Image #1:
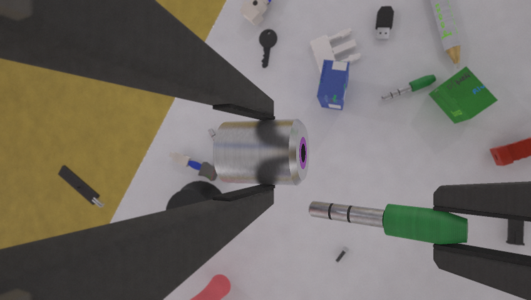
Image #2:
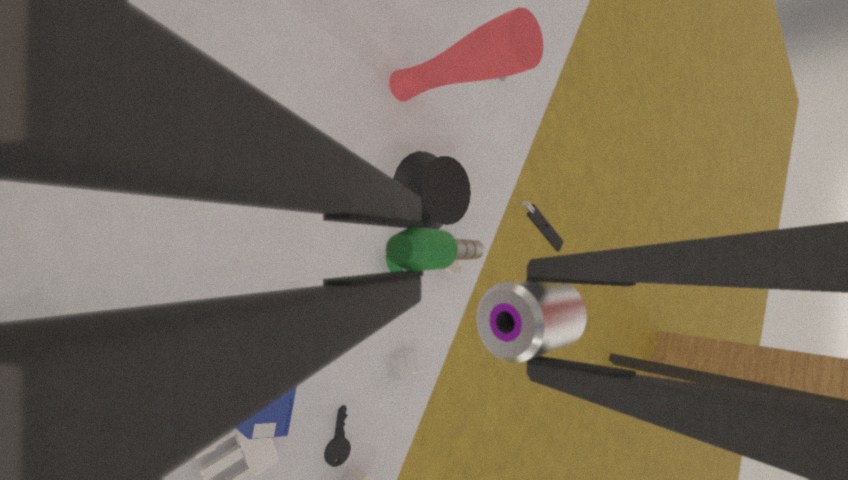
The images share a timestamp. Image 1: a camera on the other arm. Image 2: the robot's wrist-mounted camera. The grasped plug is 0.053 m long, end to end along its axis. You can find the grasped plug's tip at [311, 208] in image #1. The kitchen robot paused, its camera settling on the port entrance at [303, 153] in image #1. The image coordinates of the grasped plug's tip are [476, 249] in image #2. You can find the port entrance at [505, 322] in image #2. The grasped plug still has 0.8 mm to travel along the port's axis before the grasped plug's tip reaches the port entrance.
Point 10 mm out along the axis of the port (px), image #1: [330, 153]
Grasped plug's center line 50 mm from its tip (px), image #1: [456, 229]
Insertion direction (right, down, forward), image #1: [-0.94, 0.00, 0.34]
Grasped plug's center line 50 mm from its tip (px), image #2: [404, 249]
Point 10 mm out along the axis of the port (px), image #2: [486, 326]
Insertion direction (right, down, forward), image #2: [0.68, 0.01, 0.74]
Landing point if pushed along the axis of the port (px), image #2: [477, 249]
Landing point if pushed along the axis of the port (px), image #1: [309, 208]

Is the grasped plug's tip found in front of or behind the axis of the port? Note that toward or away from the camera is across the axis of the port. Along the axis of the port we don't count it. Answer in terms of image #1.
Behind

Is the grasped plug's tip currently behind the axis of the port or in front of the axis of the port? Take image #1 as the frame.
Behind

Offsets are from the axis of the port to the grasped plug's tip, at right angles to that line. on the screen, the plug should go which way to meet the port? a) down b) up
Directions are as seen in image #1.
b

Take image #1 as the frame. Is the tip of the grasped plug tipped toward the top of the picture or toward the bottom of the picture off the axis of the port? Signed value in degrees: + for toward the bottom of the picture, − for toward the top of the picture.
-2

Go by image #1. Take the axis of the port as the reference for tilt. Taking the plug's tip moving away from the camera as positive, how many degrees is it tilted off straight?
18°

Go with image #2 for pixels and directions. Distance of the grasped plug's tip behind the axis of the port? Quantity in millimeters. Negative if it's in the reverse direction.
7.5

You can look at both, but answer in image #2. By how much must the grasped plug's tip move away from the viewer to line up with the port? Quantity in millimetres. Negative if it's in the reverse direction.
-7.5

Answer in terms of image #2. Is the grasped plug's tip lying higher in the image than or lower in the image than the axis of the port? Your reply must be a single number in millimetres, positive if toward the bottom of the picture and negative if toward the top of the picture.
-24.0

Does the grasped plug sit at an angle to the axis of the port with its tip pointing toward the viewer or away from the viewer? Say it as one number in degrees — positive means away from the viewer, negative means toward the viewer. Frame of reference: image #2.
18

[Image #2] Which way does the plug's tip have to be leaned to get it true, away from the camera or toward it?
Toward
